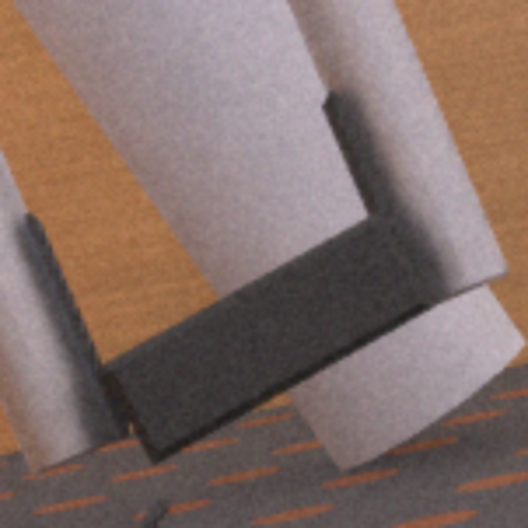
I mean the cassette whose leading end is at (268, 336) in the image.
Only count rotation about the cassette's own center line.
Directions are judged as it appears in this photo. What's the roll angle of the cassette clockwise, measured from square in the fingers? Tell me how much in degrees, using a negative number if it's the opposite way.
-6
